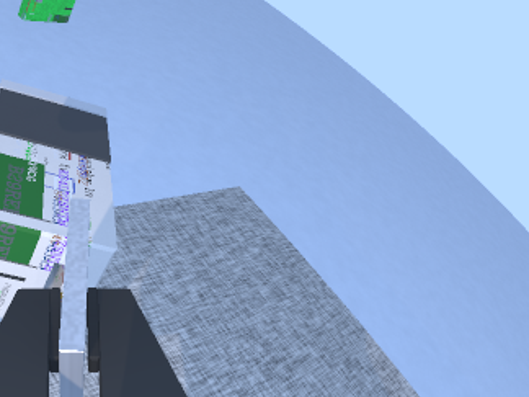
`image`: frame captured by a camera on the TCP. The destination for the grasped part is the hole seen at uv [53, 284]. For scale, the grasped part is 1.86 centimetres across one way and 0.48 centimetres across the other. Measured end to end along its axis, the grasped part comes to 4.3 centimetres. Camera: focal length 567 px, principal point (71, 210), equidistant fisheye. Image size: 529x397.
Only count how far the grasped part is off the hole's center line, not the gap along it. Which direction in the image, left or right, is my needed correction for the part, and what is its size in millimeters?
Left, 7.2 mm
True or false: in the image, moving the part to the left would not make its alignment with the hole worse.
True
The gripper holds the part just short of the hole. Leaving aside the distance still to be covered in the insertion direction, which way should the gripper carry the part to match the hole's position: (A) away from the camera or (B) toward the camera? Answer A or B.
A
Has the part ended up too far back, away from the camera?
No
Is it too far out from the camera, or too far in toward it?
Too far in toward the camera, 37.0 mm.
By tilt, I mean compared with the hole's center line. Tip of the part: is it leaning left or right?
Right.
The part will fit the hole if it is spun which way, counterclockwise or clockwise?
clockwise
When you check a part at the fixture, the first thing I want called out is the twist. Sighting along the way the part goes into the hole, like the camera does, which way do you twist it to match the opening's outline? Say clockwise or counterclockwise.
clockwise
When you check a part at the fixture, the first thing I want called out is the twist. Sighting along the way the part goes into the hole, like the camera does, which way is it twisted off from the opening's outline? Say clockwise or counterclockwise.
counterclockwise
